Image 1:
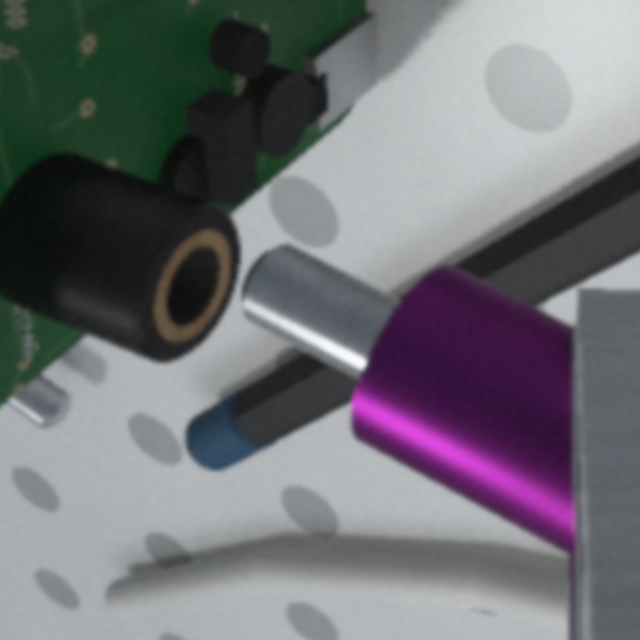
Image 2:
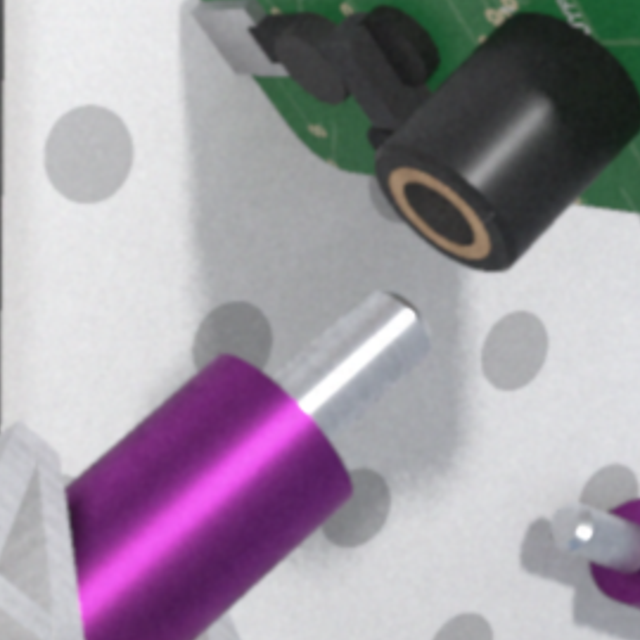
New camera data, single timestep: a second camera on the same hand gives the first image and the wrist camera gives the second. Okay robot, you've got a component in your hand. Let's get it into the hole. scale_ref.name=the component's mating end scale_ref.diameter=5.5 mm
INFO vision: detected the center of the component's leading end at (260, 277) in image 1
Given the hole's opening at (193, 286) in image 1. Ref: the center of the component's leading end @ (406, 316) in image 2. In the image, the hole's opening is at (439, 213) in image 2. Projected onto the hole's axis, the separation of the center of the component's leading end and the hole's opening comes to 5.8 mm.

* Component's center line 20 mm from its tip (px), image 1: (534, 419)
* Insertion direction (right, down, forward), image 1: [-0.91, -0.32, 0.28]
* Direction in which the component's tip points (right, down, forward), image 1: [-0.88, -0.43, 0.23]
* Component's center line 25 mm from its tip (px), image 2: (114, 576)
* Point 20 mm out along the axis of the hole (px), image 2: (220, 442)
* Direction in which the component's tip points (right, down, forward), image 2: [0.75, -0.64, 0.14]
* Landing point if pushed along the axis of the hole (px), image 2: (468, 251)
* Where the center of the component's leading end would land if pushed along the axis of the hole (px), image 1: (184, 248)
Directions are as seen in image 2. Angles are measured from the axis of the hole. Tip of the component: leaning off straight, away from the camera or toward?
Away
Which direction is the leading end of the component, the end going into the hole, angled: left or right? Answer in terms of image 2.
right
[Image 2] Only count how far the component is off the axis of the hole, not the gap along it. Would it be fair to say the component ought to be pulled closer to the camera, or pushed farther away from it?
pulled
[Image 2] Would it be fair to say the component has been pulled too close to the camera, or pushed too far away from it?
pushed
